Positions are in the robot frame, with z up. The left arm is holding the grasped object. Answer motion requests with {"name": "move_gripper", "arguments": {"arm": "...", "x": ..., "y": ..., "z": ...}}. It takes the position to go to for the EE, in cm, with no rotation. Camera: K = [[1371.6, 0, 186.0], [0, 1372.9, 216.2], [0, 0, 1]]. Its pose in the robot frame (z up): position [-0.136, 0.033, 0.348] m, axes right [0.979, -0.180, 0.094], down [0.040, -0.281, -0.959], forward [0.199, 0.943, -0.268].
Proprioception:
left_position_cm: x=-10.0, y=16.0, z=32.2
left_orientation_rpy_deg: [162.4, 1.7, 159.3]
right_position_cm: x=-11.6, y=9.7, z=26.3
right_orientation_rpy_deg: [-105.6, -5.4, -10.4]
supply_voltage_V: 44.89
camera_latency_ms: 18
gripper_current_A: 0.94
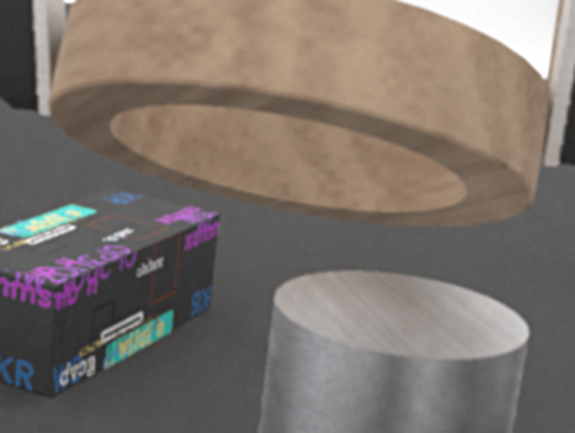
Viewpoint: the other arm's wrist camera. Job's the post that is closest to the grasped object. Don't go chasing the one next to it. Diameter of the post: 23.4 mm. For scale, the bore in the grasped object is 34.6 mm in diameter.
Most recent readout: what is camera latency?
18 ms
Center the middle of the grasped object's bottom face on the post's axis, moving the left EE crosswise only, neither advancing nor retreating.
{"name": "move_gripper", "arguments": {"arm": "left", "x": -9.0, "y": 15.0, "z": 32.2}}
